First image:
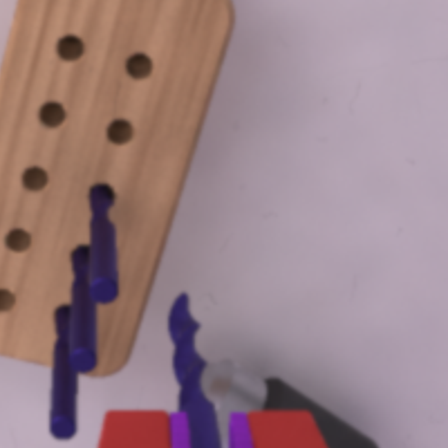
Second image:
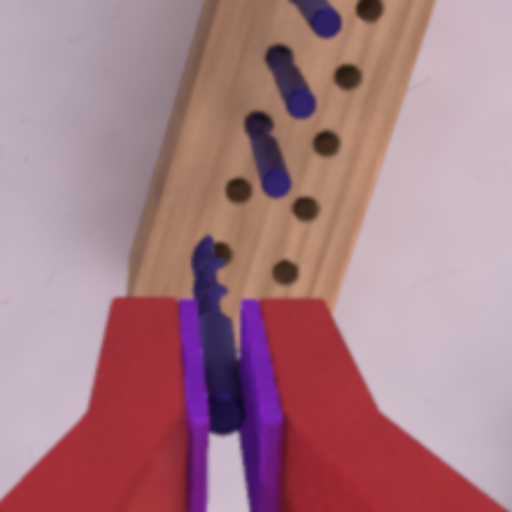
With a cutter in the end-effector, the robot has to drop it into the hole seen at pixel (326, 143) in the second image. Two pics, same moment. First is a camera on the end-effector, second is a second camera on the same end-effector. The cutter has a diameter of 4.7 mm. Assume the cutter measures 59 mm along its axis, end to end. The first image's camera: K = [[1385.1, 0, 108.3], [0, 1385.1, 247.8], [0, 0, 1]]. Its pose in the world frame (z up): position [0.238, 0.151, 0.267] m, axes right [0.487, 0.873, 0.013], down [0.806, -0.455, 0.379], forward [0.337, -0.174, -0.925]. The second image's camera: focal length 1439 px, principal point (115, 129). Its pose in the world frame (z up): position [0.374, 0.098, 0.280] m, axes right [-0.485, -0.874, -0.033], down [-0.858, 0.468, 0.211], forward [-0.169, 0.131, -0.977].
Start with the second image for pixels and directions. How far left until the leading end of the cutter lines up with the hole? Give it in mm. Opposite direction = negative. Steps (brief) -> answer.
Leading end at (206, 249), hole at (326, 143)
Gap along the axis ≈ 61.2 mm
Pushed straight in, it lands at (197, 152)
Its miss has a component of 129.0 px left
Scale that way ≈ 5.47 px/mm
Offset = 129.0 / 5.47 = 23.6 mm
Answer: -23.6

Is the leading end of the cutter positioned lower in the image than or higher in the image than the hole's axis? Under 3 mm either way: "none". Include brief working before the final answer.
Leading end at (206, 249), hole at (326, 143)
Gap along the axis ≈ 61.2 mm
Pushed straight in, it lands at (197, 152)
Its miss has a component of 9.8 px down in the image
Scale that way ≈ 5.29 px/mm
Offset = 9.8 / 5.29 = 1.9 mm
Answer: none

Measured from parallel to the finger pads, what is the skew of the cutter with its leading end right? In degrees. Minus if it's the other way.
1

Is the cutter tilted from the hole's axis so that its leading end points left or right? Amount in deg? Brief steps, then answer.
Leading end at (206, 249)
50 mm back along its center line: (219, 384)
If it were straight, that would be at (219, 384)
The difference has a component of 0.0 px right
At about 9.25 px/mm, that's 0.0 / 9.25 = 0.0 mm
Its back end leans asin(0.0 / 50) = 0° that way
Answer: 0°

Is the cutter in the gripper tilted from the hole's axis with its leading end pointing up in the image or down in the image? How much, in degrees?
0°

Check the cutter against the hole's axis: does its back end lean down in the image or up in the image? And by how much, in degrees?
0°
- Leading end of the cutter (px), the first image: (181, 306)
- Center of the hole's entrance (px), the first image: (35, 179)
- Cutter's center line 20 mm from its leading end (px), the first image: (190, 369)
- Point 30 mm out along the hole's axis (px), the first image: (28, 239)
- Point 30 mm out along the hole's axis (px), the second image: (346, 184)
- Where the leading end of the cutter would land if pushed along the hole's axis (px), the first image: (161, 169)

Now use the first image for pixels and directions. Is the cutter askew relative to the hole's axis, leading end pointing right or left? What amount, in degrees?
0°
